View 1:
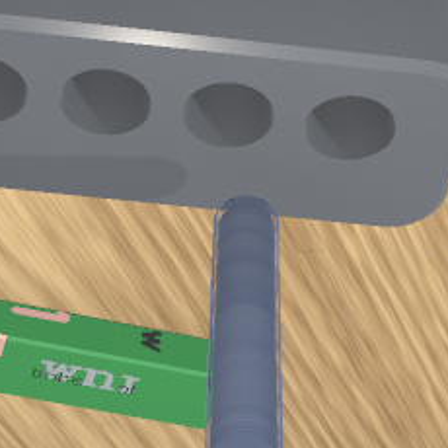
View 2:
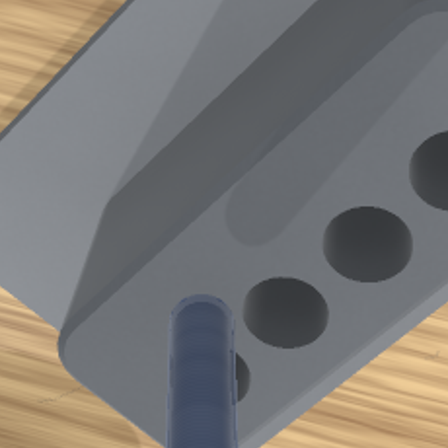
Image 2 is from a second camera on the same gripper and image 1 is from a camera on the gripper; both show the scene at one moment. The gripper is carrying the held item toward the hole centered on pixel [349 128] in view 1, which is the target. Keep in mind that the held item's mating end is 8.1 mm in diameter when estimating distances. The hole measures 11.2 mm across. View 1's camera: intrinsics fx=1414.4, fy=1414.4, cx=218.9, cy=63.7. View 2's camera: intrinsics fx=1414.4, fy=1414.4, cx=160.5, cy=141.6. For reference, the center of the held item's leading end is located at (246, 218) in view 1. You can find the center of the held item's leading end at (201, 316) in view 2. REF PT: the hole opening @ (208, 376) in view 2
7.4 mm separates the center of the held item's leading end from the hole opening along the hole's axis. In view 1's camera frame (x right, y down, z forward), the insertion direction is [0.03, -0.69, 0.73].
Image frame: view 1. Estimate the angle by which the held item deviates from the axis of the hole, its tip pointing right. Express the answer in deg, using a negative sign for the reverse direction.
-1
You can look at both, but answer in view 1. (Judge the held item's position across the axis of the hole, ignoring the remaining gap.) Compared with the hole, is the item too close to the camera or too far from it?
Too far
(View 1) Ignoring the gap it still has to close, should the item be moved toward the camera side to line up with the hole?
Yes
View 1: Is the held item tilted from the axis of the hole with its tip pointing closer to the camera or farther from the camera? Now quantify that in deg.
9° farther
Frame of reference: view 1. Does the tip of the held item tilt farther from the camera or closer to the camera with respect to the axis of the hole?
Farther
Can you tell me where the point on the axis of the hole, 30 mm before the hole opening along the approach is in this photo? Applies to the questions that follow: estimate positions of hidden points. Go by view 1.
(359, 330)
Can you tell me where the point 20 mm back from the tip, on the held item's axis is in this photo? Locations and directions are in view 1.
(244, 335)
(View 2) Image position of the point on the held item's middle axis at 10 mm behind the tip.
(201, 372)
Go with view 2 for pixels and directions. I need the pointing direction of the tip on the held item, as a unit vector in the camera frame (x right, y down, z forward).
[0.02, -0.56, 0.83]
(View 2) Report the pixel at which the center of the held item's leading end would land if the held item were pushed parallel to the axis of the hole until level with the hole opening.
(208, 282)
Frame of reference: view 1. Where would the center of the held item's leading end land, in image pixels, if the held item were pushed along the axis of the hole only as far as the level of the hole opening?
(247, 173)
